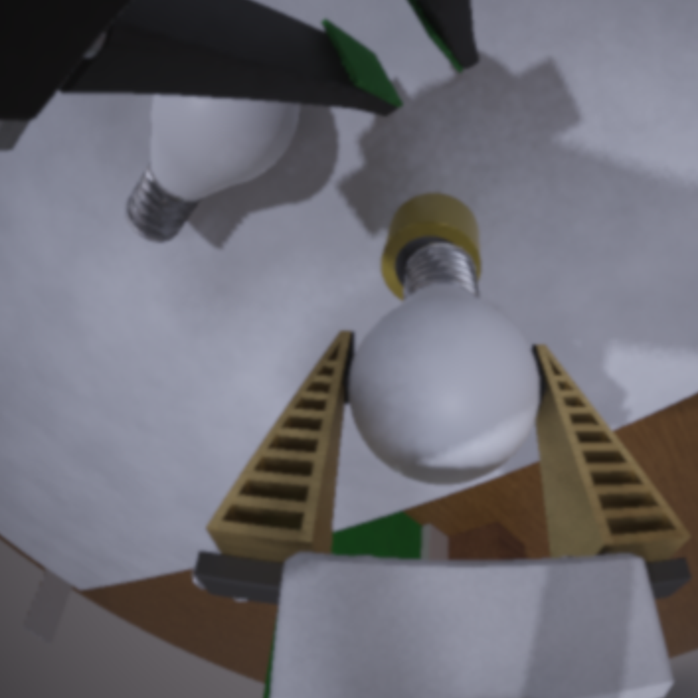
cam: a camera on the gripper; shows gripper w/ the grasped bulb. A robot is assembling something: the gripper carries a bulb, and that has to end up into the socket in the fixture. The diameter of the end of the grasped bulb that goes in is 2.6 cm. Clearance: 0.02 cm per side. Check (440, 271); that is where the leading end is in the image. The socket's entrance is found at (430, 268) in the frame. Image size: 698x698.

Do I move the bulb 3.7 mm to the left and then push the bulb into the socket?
Not yet. Swing the bulb's tail end 3° to the left and 4° nearer to the camera, pivoting on its leading end. Then make that move, and push it straight in.
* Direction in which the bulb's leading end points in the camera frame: [-0.07, -0.64, 0.76]
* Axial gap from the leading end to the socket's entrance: 2.1 mm
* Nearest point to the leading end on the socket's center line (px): (430, 271)
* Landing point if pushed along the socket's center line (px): (440, 268)
